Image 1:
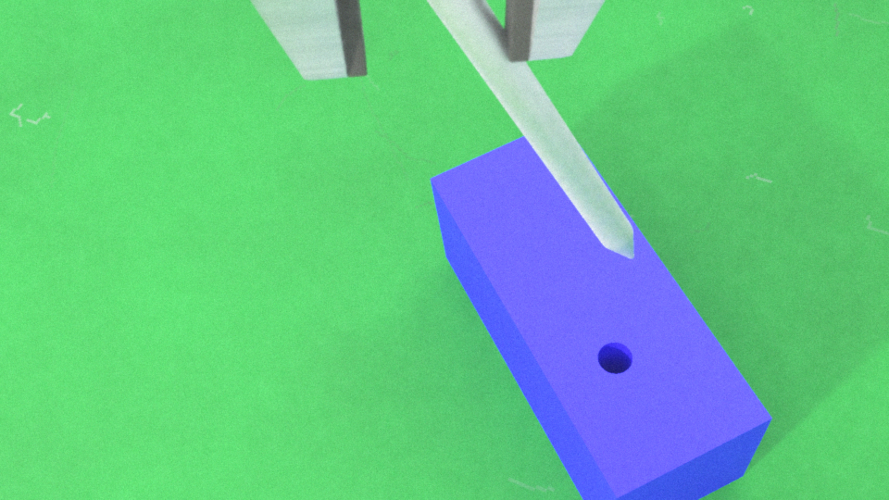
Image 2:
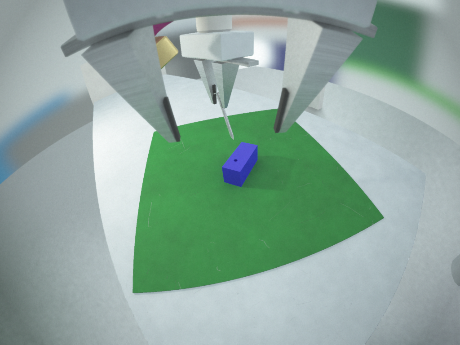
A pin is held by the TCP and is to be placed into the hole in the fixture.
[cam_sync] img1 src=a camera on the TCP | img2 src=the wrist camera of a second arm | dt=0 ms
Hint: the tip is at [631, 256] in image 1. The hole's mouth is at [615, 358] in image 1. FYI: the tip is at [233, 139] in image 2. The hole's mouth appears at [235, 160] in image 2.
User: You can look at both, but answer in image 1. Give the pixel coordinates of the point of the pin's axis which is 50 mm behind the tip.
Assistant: [501, 65]

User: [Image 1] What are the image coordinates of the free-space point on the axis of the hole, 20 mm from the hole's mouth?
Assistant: [620, 309]

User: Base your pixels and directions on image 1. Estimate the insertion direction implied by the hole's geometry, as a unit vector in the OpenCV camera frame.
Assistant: [0.11, 0.50, 0.86]

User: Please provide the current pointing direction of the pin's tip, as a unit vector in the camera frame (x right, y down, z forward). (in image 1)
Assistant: [0.45, 0.44, 0.78]

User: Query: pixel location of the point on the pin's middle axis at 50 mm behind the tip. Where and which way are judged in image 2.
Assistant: [222, 108]

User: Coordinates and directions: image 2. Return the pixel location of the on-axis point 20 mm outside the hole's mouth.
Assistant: [234, 150]

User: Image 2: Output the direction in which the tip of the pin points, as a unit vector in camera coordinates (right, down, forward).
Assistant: [0.31, 0.86, 0.40]

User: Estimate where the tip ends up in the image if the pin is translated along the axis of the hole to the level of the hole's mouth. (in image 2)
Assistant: [235, 160]

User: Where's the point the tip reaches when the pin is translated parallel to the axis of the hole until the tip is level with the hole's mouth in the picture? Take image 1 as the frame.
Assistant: [619, 363]

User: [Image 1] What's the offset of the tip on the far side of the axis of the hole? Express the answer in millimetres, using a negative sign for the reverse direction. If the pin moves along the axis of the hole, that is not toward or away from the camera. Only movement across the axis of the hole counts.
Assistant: -1.1

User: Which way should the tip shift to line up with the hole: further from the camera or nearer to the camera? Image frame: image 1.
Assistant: Further

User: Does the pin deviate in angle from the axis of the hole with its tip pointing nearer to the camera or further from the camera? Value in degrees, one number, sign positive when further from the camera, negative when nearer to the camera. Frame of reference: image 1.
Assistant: 5.2

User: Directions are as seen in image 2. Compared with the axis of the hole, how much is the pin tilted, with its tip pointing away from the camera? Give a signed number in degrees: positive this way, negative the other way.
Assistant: -16.1

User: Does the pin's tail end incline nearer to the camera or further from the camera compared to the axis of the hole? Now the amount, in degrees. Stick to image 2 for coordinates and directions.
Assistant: Further, 16.1°
